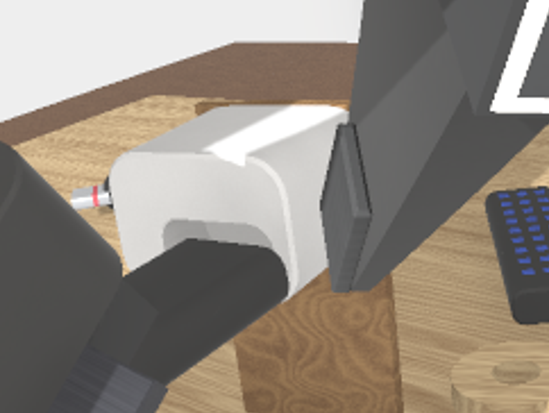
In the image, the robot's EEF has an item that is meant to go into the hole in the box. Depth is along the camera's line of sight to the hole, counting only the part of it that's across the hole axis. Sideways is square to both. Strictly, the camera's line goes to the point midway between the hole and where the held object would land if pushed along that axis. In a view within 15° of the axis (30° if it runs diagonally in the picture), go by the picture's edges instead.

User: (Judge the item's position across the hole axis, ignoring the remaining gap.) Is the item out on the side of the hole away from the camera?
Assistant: No
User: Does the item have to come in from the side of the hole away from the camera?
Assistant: No
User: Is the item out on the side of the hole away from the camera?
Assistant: No
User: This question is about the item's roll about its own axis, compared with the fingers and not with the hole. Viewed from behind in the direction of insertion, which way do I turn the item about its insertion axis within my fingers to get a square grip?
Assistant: Clockwise
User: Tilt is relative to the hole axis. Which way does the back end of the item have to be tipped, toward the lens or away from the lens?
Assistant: Toward the lens
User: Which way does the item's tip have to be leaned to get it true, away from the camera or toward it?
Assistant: Away
